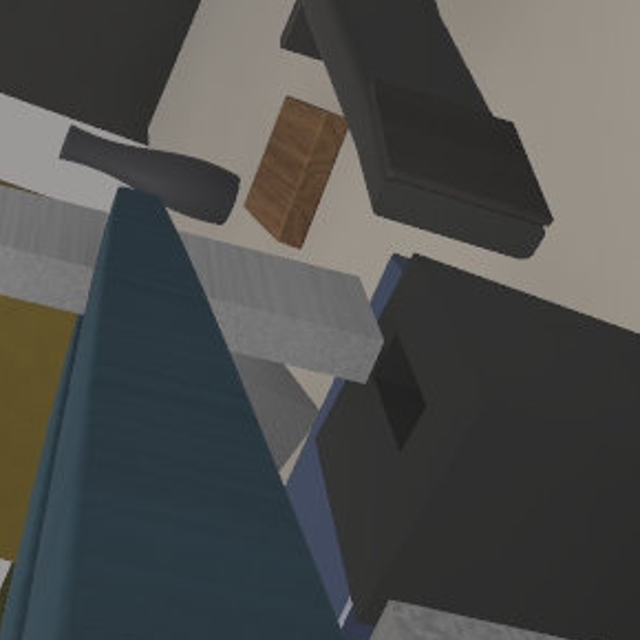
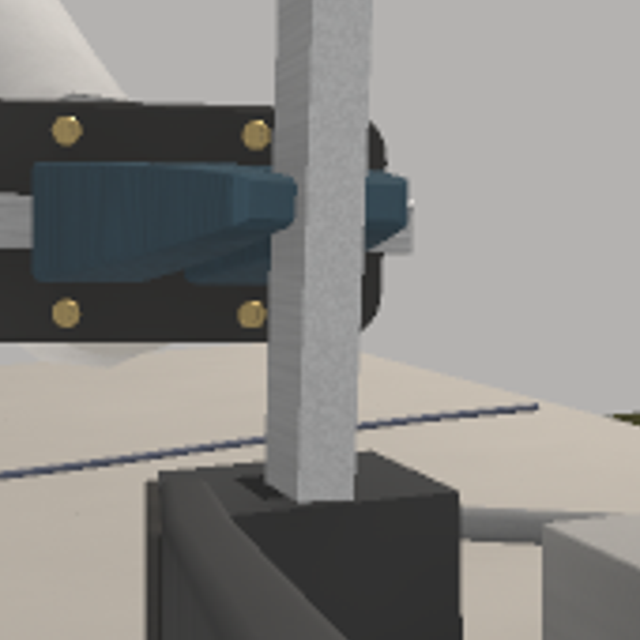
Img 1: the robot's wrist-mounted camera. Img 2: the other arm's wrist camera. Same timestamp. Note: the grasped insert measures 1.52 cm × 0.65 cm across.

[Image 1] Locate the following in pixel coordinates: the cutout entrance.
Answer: (398, 389)
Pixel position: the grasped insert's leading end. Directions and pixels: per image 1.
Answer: (362, 328)
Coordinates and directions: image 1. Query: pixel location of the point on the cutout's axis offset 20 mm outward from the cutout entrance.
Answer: (240, 335)
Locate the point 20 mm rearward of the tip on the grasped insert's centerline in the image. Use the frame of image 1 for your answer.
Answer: (214, 290)
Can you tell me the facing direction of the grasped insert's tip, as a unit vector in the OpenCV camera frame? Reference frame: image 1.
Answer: [0.96, 0.26, 0.10]
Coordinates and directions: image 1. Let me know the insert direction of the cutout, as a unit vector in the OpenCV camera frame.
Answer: [0.93, 0.34, 0.10]
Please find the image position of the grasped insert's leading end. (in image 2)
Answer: (307, 491)
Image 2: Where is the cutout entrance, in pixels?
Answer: (273, 485)
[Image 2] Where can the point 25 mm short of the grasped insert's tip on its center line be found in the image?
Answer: (314, 272)
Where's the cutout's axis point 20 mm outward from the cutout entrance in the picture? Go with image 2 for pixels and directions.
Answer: (266, 325)
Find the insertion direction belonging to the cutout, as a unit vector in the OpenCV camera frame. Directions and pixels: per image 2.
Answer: [0.07, 0.97, 0.23]
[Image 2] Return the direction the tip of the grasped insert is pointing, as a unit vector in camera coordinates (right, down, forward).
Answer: [-0.01, 0.98, 0.19]
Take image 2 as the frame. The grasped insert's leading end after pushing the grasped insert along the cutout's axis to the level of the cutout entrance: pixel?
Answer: (307, 505)
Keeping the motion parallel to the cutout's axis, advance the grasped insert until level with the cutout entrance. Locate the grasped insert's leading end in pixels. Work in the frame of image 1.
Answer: (374, 332)
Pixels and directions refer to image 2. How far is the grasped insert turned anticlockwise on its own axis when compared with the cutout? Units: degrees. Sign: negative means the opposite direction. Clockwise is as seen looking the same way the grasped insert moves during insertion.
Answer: -1
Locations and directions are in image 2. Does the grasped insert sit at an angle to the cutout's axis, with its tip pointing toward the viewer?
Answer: Yes
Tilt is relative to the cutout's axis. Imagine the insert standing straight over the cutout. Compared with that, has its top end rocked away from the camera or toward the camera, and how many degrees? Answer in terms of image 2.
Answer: Away from the camera, 3 degrees.
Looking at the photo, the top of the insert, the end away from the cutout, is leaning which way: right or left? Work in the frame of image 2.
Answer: right
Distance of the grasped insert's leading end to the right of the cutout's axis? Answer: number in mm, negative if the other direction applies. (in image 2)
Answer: 4
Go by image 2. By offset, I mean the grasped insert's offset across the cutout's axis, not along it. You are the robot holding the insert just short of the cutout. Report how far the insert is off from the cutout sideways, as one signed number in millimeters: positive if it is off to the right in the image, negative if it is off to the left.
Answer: +4 mm
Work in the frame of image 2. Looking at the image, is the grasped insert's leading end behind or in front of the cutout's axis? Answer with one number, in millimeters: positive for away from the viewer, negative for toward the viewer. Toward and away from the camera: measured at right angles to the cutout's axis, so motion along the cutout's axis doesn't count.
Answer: -13
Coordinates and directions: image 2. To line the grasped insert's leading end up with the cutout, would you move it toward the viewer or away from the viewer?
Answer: Away
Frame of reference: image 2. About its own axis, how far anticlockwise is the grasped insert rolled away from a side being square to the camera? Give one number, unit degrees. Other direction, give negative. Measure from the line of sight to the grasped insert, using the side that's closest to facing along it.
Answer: 16
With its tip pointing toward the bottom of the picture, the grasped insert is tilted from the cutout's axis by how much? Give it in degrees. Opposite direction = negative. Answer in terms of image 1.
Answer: -5
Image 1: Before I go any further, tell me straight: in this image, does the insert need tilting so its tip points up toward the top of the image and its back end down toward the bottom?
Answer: No
